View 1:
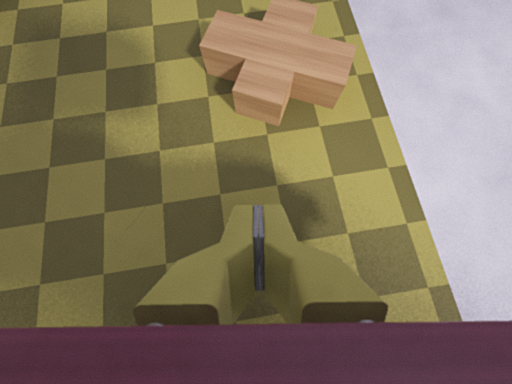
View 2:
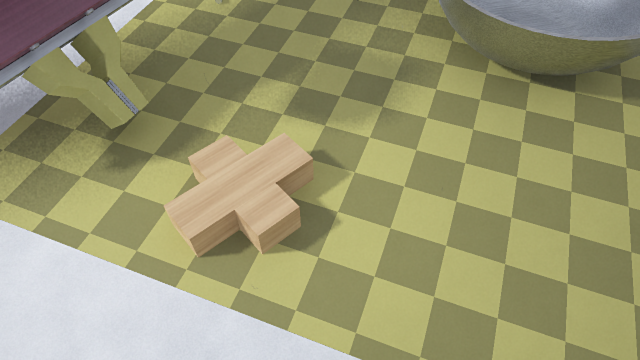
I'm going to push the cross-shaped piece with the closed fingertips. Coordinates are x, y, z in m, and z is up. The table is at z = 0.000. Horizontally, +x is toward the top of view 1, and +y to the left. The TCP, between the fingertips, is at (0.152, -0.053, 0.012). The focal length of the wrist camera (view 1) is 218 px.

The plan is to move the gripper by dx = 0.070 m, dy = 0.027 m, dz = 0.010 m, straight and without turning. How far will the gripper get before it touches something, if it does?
All the way

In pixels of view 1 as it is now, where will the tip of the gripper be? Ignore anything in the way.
(197, 68)

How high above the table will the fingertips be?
0.022 m
